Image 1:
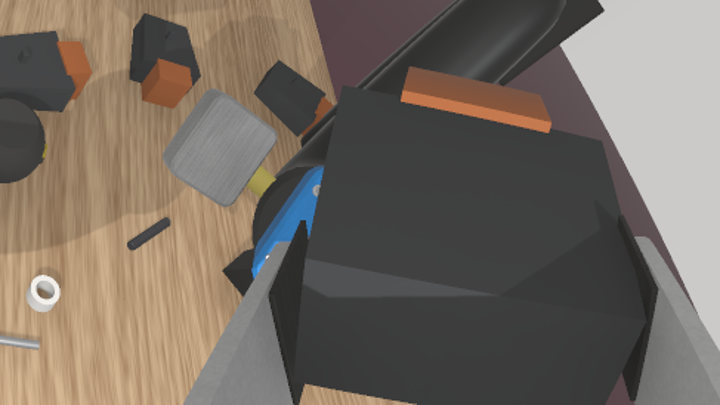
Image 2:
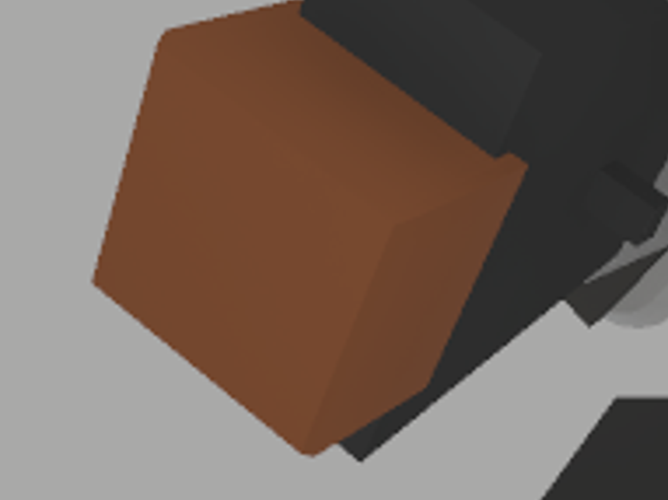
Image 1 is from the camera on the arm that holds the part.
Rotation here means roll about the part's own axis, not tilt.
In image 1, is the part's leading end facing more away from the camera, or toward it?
away
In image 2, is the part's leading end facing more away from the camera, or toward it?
toward
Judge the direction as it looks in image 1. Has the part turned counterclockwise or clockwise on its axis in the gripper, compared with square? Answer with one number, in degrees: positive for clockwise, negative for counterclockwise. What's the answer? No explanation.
+13.7
